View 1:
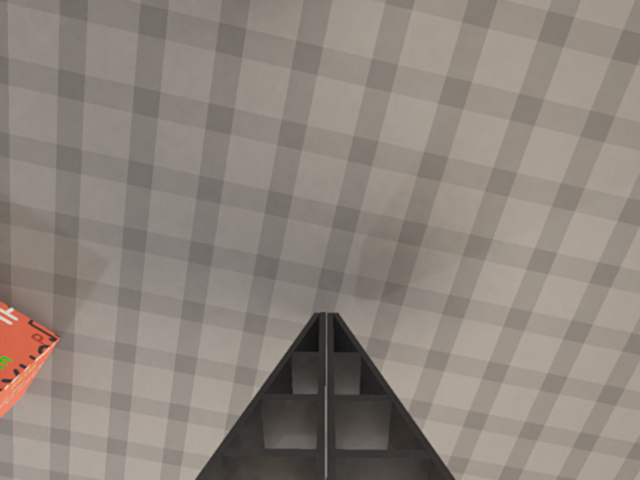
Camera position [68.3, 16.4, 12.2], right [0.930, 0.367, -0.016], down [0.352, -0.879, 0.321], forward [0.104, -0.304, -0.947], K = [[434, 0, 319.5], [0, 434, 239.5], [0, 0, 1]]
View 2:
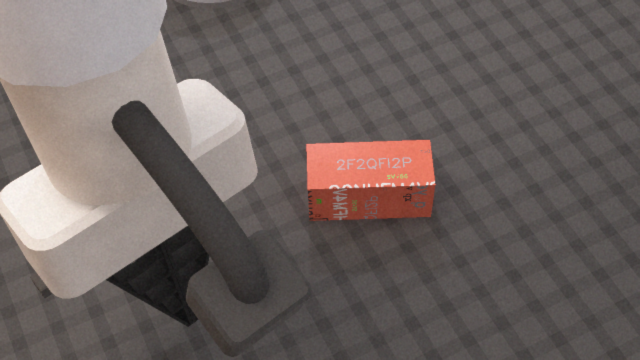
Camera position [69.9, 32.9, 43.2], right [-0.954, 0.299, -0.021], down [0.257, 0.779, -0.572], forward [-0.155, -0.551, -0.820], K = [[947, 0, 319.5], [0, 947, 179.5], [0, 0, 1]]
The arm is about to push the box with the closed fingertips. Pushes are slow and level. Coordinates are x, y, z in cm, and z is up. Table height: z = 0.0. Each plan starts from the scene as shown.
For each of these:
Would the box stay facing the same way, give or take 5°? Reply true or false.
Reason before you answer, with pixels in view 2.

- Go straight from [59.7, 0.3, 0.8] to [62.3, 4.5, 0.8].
Center of mass: [369, 180]
Path: [335, 113] to [313, 181]
Looking along the push, its line passes 3.0 cm right of the center of mass.
Pushing on the right turns it counterclockwise.
Answer: false

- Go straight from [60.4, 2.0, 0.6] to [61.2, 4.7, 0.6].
Center of mass: [369, 180]
Path: [332, 141] to [334, 182]
Looking along the push, its line passes 1.8 cm right of the center of mass.
Pushing on the right turns it counterclockwise.
Answer: false
